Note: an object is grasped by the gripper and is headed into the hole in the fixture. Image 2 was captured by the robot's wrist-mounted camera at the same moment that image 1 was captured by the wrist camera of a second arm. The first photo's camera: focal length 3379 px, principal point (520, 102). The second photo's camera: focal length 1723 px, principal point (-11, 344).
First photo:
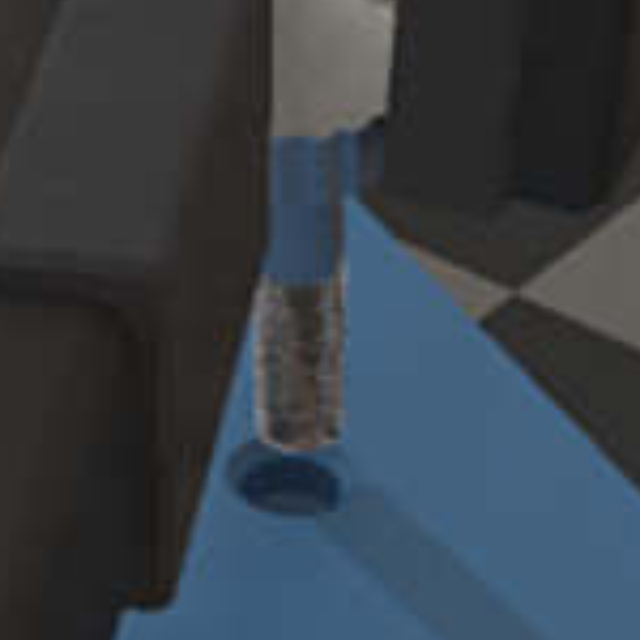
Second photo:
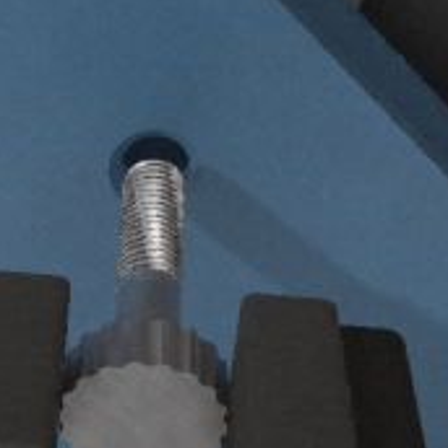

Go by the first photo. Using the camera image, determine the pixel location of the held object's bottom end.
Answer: (299, 423)

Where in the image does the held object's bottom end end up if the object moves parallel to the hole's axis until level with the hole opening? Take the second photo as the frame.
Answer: (155, 164)

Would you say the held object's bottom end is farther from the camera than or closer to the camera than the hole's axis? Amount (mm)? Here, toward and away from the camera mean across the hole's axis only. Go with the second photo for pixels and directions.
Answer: 0.8 mm closer

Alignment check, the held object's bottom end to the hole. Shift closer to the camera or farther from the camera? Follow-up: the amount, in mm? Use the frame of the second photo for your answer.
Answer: 0.8 mm farther

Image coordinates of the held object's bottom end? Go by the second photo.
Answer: (154, 181)

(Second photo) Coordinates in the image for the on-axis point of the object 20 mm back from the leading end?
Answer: (147, 323)

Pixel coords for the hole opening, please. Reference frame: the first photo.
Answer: (292, 474)

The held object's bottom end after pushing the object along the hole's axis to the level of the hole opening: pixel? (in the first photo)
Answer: (296, 467)

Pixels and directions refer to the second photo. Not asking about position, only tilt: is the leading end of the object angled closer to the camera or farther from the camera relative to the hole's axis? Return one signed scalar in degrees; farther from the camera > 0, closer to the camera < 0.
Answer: -12

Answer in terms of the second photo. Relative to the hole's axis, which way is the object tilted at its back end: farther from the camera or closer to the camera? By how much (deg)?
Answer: 12° farther

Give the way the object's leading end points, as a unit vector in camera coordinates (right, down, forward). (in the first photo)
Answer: [-0.04, 0.75, 0.66]

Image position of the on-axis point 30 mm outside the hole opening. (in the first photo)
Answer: (319, 88)

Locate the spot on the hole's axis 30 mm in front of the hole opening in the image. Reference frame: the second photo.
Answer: (145, 333)

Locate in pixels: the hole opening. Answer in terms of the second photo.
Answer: (155, 172)

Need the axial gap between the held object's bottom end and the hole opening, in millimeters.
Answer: 3.7

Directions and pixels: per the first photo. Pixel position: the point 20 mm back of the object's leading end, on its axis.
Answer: (299, 205)
